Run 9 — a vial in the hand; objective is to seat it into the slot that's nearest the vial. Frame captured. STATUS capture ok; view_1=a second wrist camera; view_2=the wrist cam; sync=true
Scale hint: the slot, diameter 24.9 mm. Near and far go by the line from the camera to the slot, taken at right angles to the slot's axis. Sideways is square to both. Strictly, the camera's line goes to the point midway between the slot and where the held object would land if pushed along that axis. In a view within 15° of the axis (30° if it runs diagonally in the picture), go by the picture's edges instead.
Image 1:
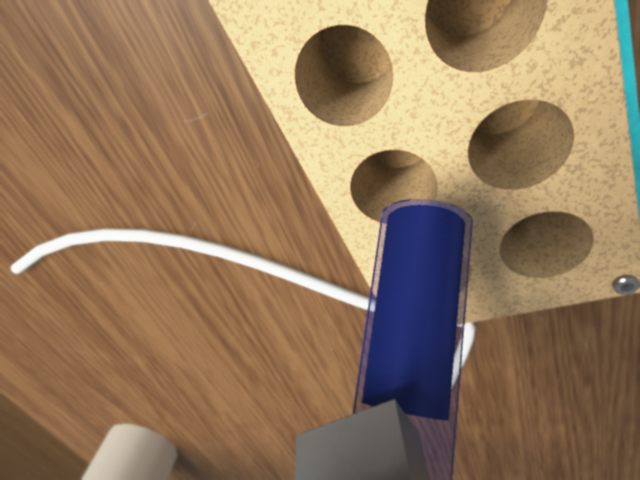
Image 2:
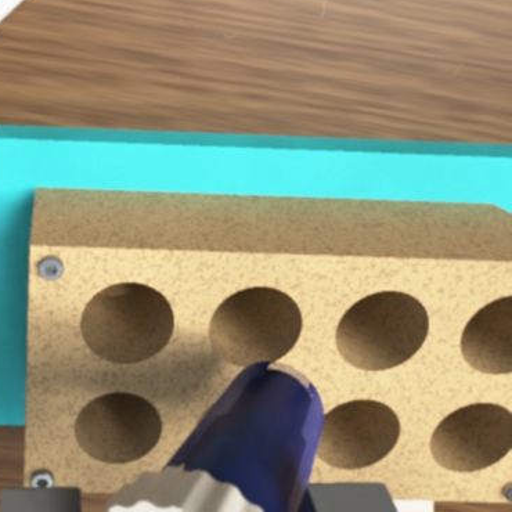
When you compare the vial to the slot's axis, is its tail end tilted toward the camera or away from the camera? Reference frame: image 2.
toward
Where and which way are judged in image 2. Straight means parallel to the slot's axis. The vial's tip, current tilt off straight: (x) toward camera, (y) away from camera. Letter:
y
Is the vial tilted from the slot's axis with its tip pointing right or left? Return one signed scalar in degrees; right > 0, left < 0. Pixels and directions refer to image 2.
15
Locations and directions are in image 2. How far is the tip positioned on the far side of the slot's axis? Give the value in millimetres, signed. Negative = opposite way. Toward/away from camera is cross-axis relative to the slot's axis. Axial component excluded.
8
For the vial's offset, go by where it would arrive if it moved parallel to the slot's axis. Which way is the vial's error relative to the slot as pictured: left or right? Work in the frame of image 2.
Left
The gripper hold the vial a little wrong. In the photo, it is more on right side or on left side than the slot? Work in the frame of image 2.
Left side
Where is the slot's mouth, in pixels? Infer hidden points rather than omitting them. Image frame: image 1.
(392, 189)
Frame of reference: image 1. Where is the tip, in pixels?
(426, 215)
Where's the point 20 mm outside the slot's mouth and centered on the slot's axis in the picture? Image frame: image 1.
(389, 230)
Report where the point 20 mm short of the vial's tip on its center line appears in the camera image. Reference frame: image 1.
(417, 295)
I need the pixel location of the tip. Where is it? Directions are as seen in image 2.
(275, 405)
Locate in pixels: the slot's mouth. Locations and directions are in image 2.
(255, 328)
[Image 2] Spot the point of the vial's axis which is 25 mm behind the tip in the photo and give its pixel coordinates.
(256, 444)
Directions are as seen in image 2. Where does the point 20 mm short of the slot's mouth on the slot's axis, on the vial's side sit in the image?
(282, 375)
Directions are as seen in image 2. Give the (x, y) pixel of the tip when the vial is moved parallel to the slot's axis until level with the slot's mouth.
(251, 358)
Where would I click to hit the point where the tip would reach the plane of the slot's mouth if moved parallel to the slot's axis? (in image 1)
(425, 177)
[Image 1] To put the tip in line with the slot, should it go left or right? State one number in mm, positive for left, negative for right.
9
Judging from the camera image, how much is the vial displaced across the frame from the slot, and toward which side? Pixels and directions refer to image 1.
9 mm toward the right
